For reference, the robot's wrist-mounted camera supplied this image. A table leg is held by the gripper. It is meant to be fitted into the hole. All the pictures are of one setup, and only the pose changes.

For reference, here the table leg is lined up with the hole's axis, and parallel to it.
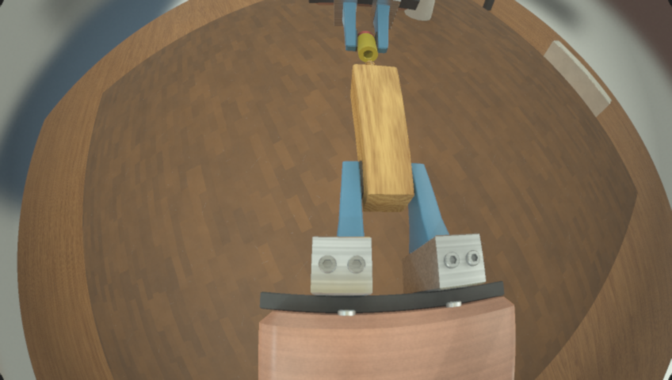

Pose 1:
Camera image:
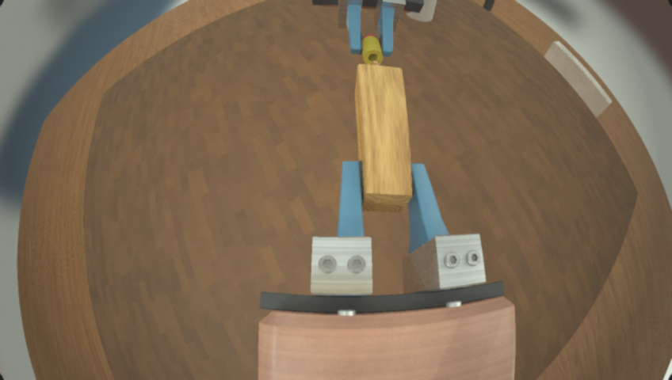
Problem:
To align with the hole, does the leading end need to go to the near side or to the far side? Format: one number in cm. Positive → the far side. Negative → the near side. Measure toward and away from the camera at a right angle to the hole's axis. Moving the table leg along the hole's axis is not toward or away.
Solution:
+0.13
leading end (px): (375, 64)
